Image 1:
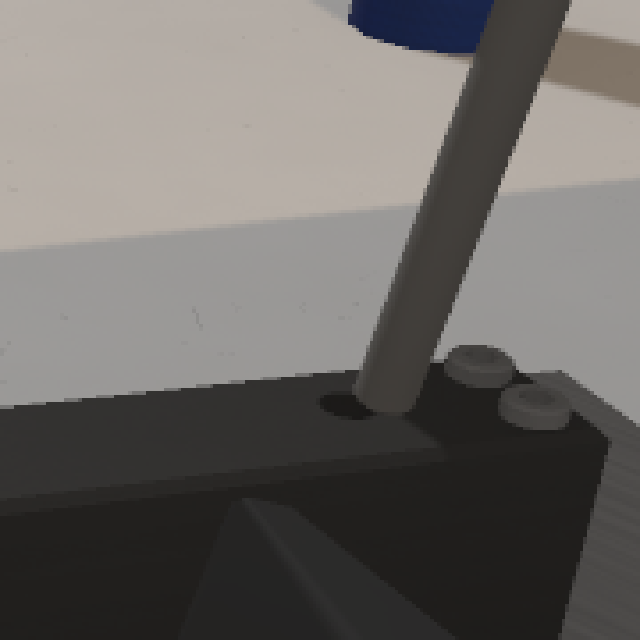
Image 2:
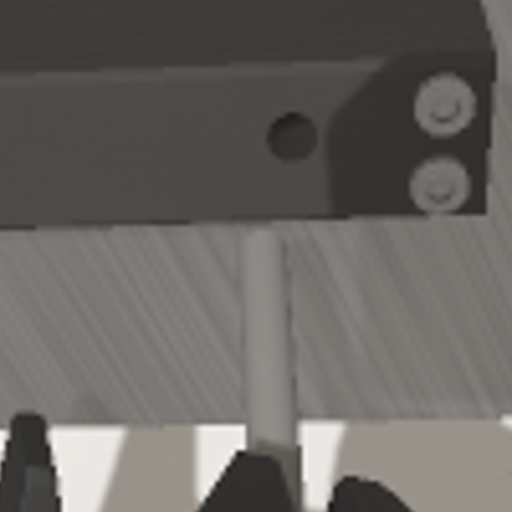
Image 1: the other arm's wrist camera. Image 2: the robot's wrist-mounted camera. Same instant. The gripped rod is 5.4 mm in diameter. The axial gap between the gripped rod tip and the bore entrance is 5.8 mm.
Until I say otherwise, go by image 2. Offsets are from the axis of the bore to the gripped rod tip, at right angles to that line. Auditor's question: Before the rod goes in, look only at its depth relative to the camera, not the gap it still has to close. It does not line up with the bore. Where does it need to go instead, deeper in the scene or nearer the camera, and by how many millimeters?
Nearer the camera, 10 mm
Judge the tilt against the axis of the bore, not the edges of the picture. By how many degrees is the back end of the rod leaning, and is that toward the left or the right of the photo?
2°, toward the right.
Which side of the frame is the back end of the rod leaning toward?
Right
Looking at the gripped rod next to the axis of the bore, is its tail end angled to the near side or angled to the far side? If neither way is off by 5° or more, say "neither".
Far side
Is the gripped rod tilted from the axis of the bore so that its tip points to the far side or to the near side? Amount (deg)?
11° to the near side
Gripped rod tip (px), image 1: (382, 400)
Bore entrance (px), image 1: (348, 405)
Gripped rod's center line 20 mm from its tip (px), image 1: (455, 205)
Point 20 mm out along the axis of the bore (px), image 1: (385, 204)
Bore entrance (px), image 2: (292, 137)
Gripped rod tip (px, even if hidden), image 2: (261, 247)
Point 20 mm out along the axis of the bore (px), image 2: (295, 222)
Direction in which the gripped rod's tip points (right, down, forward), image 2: [0.01, -0.77, 0.64]
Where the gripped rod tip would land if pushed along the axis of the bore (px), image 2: (261, 222)
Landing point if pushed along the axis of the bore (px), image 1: (370, 458)
